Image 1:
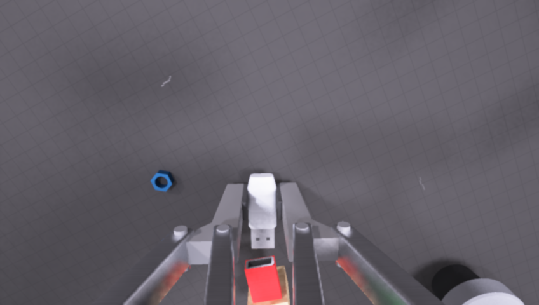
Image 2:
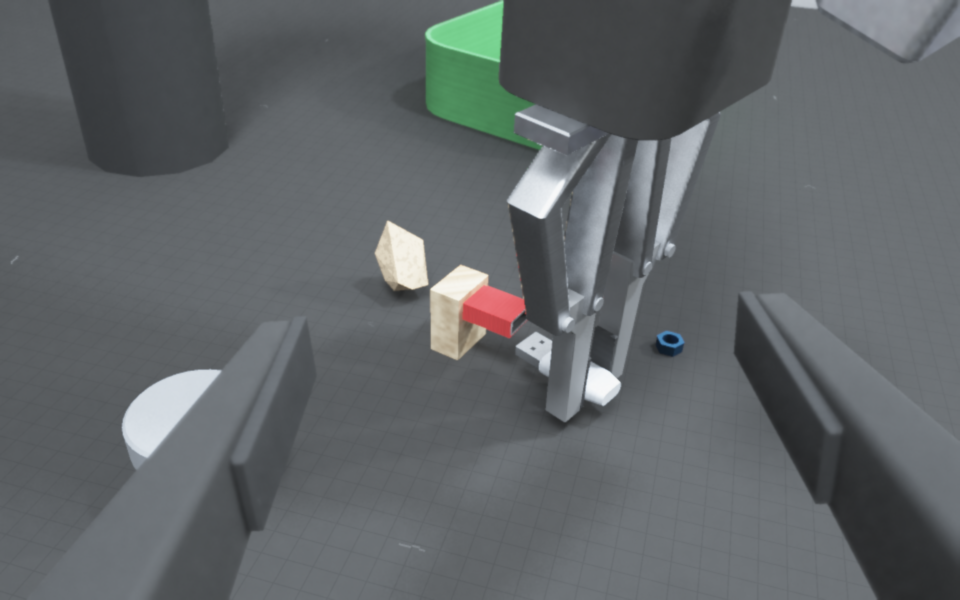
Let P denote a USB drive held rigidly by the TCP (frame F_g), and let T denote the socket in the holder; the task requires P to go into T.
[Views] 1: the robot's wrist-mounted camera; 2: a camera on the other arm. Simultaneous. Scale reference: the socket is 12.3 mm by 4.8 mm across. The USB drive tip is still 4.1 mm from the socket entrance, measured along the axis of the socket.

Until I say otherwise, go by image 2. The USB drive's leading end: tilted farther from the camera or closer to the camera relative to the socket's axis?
farther
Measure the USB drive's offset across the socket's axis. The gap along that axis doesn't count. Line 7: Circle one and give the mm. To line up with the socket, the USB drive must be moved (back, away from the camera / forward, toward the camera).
Forward, toward the camera, 3.0 mm
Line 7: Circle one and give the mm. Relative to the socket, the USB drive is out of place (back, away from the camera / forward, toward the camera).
Back, away from the camera, 3.0 mm
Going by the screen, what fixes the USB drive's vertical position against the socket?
Bring it higher
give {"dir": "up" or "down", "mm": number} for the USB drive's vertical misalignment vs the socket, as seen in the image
{"dir": "down", "mm": 7.3}
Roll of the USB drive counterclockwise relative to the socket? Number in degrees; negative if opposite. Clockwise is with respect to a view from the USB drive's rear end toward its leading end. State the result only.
1
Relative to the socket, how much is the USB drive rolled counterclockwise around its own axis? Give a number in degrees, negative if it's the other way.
1
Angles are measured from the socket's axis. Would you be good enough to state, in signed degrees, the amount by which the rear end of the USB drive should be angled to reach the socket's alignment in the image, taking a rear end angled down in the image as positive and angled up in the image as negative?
-8°
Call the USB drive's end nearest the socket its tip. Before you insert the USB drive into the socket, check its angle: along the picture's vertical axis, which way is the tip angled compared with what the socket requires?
Up
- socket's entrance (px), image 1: (259, 262)
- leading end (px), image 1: (263, 246)
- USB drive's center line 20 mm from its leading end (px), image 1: (262, 211)
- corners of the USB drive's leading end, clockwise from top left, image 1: (251, 244), (274, 243), (274, 248), (251, 249)
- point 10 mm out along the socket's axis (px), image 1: (255, 246)
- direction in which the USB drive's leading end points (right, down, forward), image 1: [0.01, 0.96, 0.27]
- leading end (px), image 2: (525, 342)
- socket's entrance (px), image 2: (520, 320)
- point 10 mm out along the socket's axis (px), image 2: (543, 329)
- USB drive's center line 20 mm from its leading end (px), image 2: (567, 367)
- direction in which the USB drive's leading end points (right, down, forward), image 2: [-0.74, -0.43, 0.51]
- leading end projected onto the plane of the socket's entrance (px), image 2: (515, 339)
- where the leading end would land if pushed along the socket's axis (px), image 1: (264, 252)
